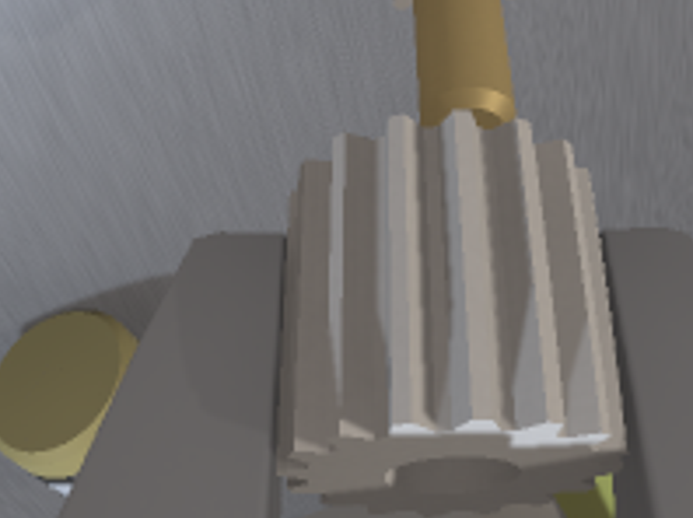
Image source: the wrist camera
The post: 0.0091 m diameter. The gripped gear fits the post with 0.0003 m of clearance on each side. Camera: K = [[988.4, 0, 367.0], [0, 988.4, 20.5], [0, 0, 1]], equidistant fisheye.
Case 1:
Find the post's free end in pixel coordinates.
(468, 128)
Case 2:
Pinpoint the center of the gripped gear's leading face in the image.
(440, 200)
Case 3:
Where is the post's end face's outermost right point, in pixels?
(503, 125)
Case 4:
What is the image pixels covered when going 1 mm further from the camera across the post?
6.3
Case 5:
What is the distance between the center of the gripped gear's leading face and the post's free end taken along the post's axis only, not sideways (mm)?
10.5 mm
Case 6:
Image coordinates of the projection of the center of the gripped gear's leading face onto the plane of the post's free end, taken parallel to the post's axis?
(434, 102)
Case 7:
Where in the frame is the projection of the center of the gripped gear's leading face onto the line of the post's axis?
(477, 225)
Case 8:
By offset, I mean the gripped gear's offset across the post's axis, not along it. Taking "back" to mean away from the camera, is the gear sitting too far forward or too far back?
too far forward
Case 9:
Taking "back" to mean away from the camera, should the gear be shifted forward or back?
back
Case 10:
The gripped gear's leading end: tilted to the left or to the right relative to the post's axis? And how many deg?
right, 1°
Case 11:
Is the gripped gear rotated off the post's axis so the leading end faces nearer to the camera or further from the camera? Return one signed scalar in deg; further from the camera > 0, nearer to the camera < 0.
0
